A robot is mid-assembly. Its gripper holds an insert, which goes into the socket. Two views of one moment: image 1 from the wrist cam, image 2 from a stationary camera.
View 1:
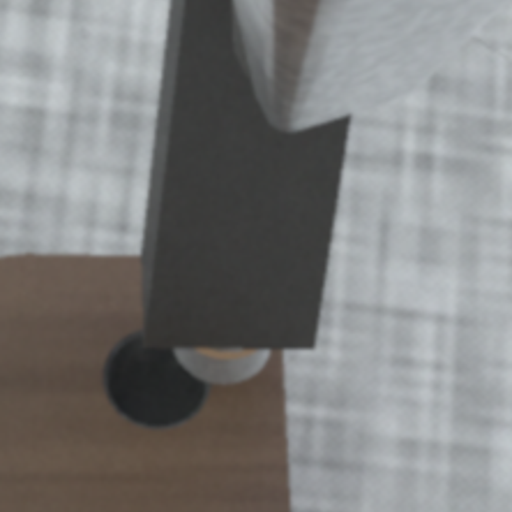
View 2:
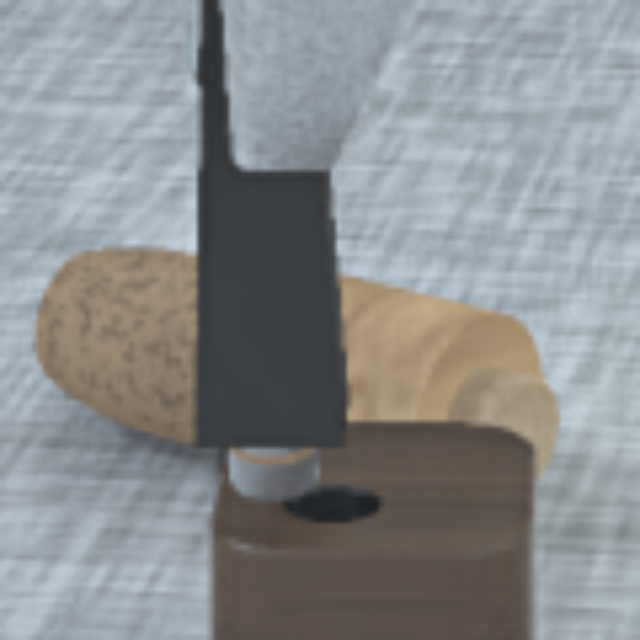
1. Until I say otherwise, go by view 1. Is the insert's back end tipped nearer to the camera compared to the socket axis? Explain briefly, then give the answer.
Tip at (221, 344)
20 mm back along its center line: (246, 158)
If it were straight, that would be at (247, 207)
The difference has a component of 50.8 px further from the camera
At about 14.6 px/mm, that's 50.8 / 14.6 = 3.5 mm
Its back end leans asin(3.5 / 20) = 10° that way, so its tip points nearer to the camera
Final answer: no

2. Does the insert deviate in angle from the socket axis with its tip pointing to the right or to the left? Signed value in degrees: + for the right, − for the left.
1

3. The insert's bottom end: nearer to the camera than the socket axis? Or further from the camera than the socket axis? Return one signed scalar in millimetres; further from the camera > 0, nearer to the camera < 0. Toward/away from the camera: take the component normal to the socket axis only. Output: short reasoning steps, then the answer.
View 1: tip at (221, 344), socket at (157, 378)
View 2: tip at (274, 478), socket at (333, 503)
Let g be the gap along the axis, d the offset away from view 1's camera, and s the offset to the right in view 1
s ≈ 4.4 mm
In view 1 it looks 3.0 mm out along the axis: 0.39 g + 0.92 d - 0.05 s = 3.0
In view 2 it looks 2.1 mm out along the axis: 0.93 g - 0.36 d + 0.09 s = 2.1
Solving: g = 2.7 mm, d = 2.3 mm
Final answer: 2.3
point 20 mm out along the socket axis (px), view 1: (168, 252)
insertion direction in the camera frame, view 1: [-0.12, 0.24, 0.96]
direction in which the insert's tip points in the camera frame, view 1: [-0.12, 0.40, 0.91]
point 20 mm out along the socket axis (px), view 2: (331, 277)
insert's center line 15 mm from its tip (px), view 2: (269, 322)
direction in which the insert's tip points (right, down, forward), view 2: [0.00, 0.87, 0.50]
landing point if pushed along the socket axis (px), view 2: (274, 510)
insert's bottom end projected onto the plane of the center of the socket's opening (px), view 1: (218, 359)
